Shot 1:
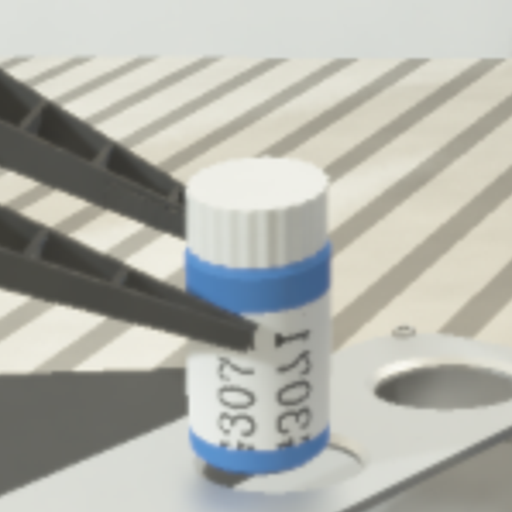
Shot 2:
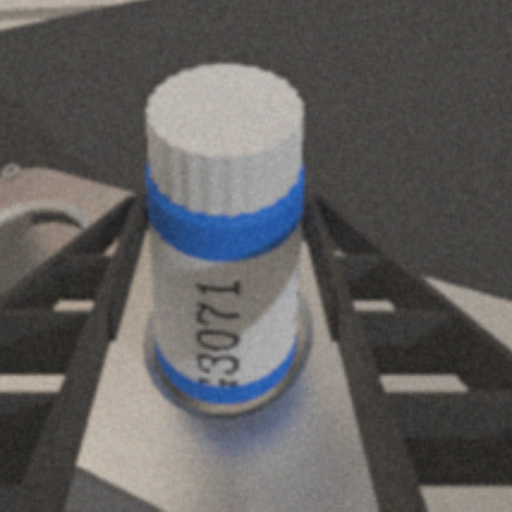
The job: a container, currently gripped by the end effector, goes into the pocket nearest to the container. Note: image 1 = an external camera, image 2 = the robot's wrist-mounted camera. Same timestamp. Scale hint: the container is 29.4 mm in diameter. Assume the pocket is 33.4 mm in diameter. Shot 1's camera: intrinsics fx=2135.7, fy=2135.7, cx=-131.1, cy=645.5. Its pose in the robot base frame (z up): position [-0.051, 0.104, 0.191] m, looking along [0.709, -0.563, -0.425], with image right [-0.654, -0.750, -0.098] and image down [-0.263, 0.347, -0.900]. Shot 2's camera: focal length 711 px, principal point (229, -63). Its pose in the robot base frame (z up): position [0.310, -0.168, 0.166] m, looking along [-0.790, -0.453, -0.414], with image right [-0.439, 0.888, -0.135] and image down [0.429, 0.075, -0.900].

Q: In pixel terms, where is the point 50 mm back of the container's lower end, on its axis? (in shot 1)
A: (257, 226)
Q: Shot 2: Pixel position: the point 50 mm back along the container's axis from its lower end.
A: (225, 148)
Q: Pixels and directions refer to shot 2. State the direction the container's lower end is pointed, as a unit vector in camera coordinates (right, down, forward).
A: [0.00, 0.93, 0.38]
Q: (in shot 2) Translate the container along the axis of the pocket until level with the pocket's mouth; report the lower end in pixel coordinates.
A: (227, 351)
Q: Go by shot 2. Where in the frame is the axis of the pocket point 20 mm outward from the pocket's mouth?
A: (214, 265)
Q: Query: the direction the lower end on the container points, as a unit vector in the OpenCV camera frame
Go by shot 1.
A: [0.11, 0.83, 0.55]
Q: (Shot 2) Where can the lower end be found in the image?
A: (225, 342)
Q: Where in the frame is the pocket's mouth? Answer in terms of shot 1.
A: (281, 459)
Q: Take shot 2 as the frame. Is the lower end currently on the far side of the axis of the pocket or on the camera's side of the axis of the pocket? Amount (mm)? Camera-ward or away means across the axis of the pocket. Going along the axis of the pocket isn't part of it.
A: camera's side, 4.7 mm
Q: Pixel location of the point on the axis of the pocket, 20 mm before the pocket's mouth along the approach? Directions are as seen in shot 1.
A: (280, 370)
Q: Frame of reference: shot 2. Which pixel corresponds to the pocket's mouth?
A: (227, 330)
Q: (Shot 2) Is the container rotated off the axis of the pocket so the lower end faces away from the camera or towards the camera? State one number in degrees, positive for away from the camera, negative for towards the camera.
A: -1.1
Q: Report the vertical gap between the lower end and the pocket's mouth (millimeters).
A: 2.8 mm
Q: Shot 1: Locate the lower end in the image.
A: (259, 446)
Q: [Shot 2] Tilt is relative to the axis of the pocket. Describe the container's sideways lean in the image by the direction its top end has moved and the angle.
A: Right, 8.1°
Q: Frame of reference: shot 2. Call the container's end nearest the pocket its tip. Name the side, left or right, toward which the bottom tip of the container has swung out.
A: left
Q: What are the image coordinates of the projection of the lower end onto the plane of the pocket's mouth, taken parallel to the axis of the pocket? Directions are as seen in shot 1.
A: (259, 458)
